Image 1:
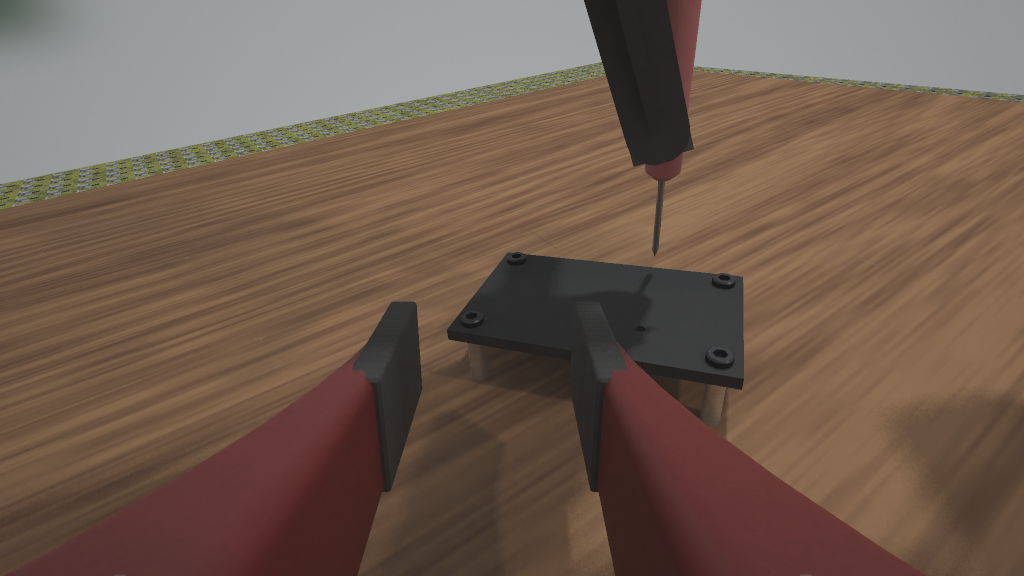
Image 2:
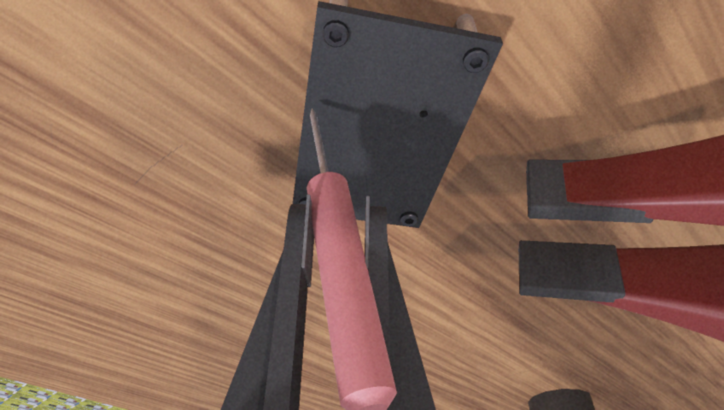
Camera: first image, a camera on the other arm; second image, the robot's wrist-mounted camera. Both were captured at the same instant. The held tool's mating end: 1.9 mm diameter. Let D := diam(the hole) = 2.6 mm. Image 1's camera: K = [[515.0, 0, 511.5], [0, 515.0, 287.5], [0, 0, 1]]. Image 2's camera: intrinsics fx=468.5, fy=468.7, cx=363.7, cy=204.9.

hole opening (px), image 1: [640, 328]
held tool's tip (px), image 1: [654, 256]
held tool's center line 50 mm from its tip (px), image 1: [669, 100]
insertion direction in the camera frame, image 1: [0.08, 0.85, 0.52]
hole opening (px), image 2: [423, 114]
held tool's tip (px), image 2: [312, 108]
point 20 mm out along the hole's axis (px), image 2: [429, 160]
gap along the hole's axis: 5.2 mm
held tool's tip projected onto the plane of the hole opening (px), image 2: [313, 97]
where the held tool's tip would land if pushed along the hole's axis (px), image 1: [653, 270]
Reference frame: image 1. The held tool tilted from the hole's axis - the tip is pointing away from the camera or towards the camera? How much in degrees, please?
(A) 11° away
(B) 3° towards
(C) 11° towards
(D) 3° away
A
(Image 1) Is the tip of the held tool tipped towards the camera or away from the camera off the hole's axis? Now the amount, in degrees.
away, 11°
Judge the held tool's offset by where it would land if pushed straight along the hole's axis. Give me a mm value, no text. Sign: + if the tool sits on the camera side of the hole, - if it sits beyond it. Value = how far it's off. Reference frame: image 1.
-32.2
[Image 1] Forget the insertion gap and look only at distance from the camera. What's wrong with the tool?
Too far from the camera.
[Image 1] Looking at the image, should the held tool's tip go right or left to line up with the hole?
left
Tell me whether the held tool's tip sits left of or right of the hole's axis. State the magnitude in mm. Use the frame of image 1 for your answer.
right, 2.6 mm
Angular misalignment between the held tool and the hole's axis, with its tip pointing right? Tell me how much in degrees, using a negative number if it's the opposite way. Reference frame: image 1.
-1
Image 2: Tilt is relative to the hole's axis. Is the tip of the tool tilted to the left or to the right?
The tip is tilted to the left.
